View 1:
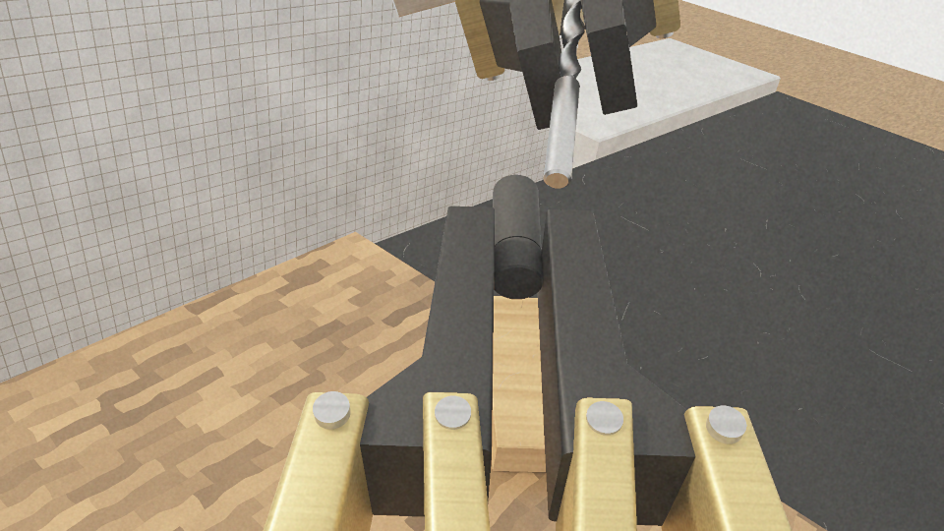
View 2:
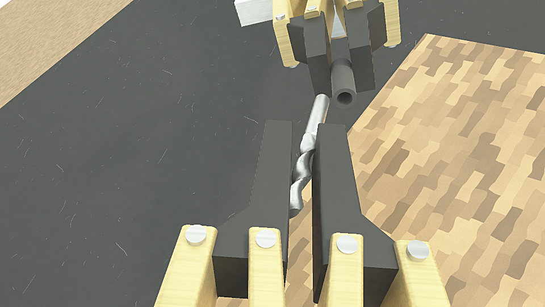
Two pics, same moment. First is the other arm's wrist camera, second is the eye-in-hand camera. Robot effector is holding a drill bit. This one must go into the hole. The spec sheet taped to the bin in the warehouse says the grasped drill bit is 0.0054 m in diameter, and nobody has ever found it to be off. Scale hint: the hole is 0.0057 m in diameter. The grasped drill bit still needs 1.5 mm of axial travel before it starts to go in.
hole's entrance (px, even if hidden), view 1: (515, 192)
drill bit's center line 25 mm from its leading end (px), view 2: (312, 134)
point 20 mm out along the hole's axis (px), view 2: (348, 131)
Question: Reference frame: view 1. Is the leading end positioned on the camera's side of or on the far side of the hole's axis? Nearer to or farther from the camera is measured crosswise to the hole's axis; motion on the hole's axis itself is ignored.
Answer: camera's side
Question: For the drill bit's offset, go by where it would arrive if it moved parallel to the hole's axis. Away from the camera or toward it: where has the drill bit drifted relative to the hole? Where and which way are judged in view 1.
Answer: Toward it
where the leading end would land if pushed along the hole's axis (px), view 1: (557, 185)
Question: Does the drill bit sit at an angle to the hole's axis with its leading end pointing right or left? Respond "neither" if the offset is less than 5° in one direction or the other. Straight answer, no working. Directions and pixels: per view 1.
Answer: left
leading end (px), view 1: (557, 180)
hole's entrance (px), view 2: (344, 98)
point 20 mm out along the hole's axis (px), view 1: (514, 131)
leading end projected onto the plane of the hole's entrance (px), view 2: (322, 98)
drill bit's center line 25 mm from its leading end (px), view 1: (566, 94)
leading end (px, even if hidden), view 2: (322, 100)
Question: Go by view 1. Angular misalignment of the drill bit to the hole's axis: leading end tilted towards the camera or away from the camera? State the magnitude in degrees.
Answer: 7° away
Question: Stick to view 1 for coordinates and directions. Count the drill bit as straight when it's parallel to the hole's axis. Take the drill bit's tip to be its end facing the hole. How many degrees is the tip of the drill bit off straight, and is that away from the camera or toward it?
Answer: 7°, away from the camera
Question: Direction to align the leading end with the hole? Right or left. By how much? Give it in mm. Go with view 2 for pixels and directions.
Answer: 8.1 mm right
